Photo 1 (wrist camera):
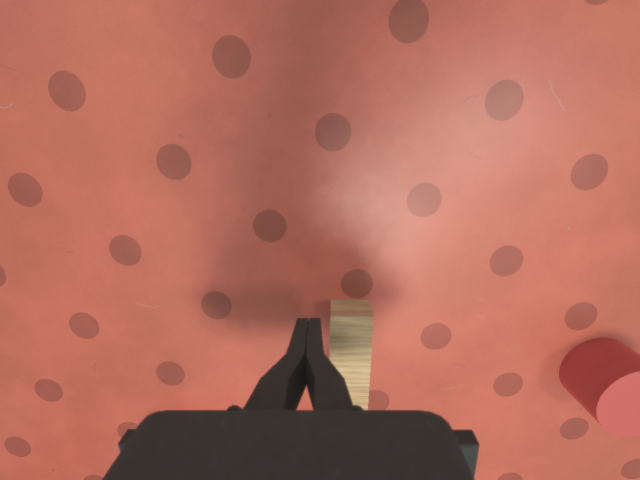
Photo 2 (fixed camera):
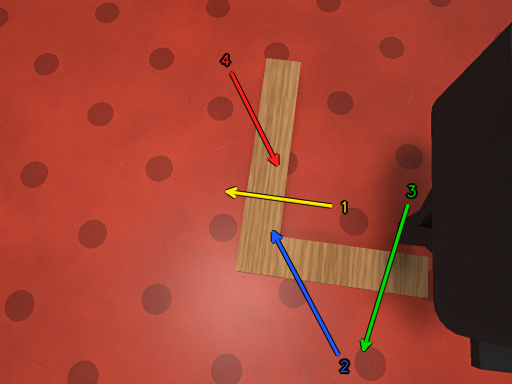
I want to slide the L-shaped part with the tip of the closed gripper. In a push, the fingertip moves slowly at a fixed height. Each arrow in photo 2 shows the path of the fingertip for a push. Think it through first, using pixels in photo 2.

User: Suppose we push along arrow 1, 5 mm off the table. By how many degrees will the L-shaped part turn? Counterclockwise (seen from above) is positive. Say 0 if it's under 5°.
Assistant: Center of mass: (298, 201)
Path: (330, 205) to (227, 191)
Looking along the push, its line passes 1 mm right of the center of mass.
That leaves almost no lever to turn it.
Answer: 0
